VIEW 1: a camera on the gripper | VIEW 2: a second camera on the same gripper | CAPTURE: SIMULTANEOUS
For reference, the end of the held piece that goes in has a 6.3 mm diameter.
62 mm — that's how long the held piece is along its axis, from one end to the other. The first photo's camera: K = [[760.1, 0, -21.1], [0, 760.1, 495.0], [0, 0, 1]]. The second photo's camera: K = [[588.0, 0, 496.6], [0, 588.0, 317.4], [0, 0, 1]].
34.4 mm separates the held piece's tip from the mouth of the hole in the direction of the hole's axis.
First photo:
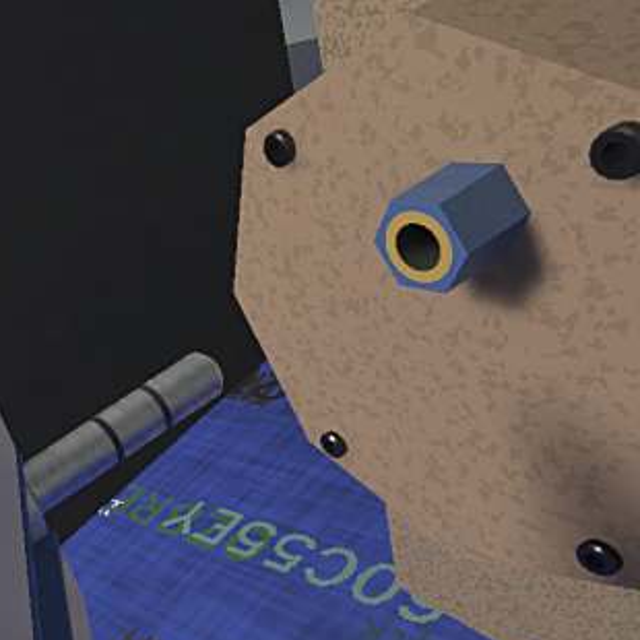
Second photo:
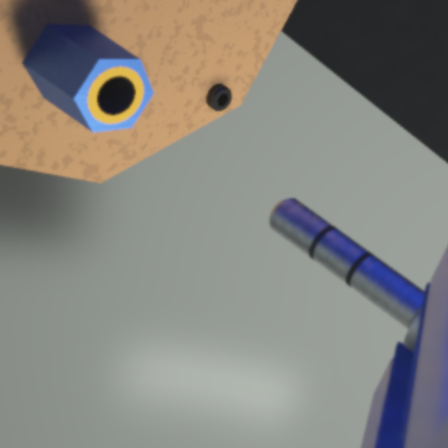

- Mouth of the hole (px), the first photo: (417, 247)
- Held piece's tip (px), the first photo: (210, 370)
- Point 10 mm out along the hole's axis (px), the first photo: (361, 284)
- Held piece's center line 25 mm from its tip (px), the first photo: (53, 475)
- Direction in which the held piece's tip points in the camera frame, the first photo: [0.82, -0.54, 0.17]
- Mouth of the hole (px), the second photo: (116, 95)
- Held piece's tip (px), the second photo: (280, 211)
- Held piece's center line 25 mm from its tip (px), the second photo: (400, 298)
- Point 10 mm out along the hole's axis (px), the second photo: (162, 127)
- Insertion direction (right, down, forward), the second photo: [-0.82, -0.56, 0.10]
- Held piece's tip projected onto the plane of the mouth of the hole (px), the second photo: (119, 101)
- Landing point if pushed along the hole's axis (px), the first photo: (412, 240)
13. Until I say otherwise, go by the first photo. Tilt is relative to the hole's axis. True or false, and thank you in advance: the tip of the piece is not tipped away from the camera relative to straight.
False
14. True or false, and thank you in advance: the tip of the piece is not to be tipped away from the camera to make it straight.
True
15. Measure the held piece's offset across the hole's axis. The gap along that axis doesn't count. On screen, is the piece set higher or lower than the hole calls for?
higher
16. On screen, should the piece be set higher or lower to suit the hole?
lower
